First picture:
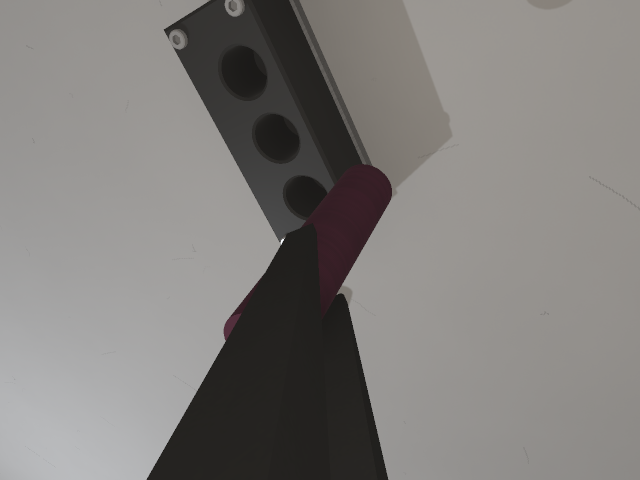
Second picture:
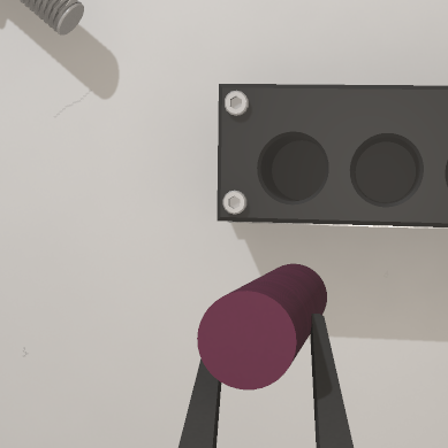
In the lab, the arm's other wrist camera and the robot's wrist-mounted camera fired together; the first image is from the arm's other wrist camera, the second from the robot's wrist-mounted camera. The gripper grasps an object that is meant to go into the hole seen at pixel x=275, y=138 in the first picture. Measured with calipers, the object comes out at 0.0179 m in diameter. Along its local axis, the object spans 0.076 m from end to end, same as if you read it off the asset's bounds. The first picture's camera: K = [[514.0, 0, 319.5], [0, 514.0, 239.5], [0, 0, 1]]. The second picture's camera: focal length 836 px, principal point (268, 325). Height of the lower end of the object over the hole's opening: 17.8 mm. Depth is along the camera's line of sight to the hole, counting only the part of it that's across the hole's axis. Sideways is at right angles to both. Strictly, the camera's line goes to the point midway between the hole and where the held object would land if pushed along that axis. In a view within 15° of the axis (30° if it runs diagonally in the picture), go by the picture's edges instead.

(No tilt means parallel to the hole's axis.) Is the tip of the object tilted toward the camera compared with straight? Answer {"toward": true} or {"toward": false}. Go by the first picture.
{"toward": true}

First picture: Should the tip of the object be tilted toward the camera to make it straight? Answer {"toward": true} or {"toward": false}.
{"toward": false}

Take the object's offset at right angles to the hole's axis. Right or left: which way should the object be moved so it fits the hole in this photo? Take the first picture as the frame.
left

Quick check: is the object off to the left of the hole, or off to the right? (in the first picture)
It's off to the right.
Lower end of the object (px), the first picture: (365, 189)
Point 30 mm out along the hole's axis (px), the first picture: (236, 171)
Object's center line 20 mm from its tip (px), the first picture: (345, 219)
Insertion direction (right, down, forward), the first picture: [0.36, -0.51, 0.78]
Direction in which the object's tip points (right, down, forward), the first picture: [0.37, -0.53, 0.76]
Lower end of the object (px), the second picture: (293, 297)
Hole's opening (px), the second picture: (386, 170)
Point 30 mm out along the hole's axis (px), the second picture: (387, 167)
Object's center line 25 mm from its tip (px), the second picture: (281, 308)
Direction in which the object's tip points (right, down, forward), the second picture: [0.14, -0.14, 0.98]
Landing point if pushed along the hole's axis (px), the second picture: (299, 289)
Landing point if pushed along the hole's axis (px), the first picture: (380, 167)

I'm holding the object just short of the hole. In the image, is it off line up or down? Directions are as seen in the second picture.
down

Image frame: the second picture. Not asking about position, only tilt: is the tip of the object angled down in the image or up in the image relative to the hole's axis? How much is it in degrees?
1 deg down
